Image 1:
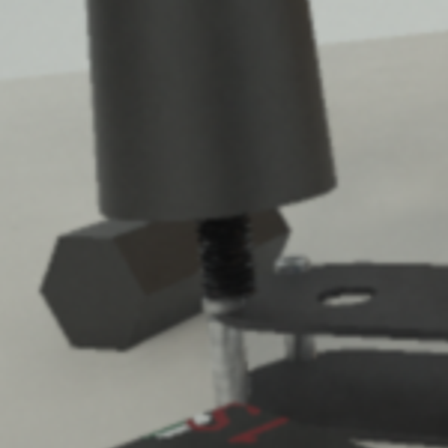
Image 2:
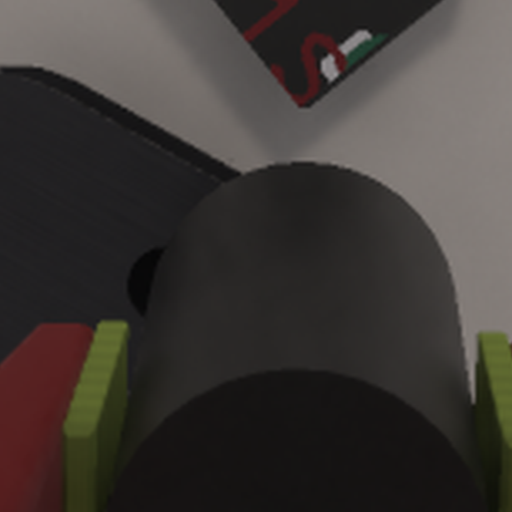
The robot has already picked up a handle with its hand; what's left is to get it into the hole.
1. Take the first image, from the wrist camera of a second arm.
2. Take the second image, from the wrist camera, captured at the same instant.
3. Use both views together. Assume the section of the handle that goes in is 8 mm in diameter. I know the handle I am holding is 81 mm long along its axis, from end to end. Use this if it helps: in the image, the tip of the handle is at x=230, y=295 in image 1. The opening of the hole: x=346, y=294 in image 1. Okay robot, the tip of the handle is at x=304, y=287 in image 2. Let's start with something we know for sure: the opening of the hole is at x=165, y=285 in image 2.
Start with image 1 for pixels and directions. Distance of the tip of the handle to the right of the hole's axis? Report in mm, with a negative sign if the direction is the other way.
-16.1

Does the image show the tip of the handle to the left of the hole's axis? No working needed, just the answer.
Yes

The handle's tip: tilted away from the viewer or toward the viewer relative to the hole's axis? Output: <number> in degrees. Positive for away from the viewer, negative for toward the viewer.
-0.8

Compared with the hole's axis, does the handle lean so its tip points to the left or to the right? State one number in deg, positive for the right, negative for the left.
0.2
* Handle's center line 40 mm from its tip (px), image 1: x=200, y=11
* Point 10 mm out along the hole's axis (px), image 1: x=339, y=226
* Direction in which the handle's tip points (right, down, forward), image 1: [0.08, 0.99, 0.12]
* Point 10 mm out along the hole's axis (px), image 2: x=156, y=304
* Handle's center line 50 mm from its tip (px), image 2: x=300, y=420
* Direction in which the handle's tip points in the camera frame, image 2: [-0.01, 0.01, 1.00]
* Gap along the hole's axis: 1.8 mm
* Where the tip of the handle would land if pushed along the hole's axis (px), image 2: x=304, y=284
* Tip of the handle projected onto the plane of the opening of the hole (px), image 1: x=232, y=307

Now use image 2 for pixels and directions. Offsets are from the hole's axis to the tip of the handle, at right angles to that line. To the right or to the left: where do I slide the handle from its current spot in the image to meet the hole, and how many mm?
To the left, 16.1 mm

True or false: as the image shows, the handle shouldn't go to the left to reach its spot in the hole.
False
